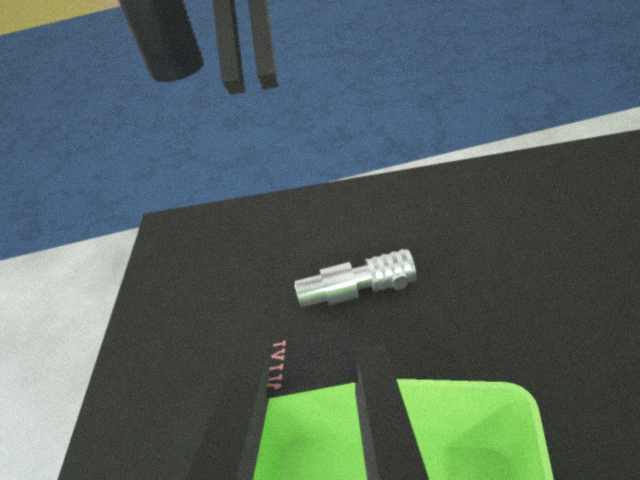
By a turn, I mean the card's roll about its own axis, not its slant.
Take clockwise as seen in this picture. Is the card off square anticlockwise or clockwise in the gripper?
Anticlockwise

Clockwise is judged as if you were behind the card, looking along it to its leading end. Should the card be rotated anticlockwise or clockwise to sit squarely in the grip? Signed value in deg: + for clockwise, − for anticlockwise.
+11.5

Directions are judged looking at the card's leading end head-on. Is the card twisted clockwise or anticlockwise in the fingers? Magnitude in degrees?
Clockwise, 11.5°
